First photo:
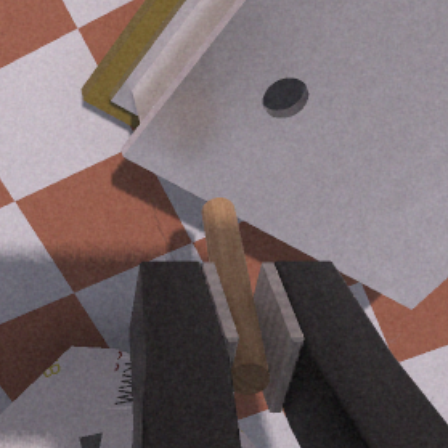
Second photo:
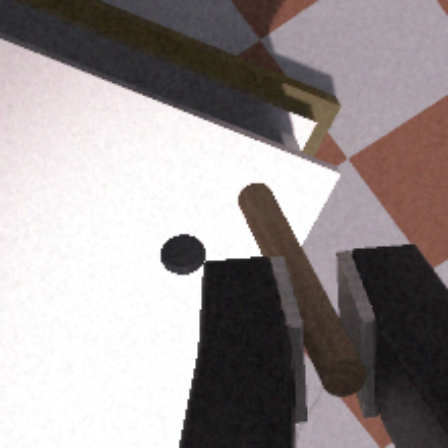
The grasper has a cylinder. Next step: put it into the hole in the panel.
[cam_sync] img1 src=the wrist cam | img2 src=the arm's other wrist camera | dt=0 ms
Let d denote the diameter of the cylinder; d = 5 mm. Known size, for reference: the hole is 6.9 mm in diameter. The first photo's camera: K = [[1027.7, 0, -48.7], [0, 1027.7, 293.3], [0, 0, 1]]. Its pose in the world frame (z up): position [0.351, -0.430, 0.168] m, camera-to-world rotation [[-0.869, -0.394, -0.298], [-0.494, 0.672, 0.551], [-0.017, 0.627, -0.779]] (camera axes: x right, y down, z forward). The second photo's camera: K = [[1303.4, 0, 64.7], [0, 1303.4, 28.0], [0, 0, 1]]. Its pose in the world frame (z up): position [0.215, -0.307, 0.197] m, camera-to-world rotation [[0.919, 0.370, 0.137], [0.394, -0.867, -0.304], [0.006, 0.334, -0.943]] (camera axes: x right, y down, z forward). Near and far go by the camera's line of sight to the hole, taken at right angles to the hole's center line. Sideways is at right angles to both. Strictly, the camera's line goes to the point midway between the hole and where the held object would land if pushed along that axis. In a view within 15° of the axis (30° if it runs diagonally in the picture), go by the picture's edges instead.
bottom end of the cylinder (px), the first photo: (218, 211)
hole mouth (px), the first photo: (285, 98)
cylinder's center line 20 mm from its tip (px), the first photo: (231, 286)
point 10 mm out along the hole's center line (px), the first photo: (301, 131)
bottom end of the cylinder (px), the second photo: (255, 198)
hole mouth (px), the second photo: (183, 254)
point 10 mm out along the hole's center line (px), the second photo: (189, 289)
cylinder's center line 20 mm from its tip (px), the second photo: (295, 278)
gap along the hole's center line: 10.8 mm
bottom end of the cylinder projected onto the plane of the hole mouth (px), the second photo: (244, 164)
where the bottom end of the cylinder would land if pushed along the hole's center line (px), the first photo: (205, 174)
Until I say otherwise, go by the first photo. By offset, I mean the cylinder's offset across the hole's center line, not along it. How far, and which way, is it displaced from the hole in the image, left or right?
15.4 mm left
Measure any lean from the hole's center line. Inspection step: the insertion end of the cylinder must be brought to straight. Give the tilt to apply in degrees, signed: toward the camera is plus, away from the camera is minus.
5.3°
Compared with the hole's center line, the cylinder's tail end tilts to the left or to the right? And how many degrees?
3.6° left
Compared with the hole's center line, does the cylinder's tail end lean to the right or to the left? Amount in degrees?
3.6° left
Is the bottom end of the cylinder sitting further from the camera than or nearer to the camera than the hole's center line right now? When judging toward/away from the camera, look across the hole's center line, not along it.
further
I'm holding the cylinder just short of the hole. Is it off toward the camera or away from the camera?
It's off away from the camera.
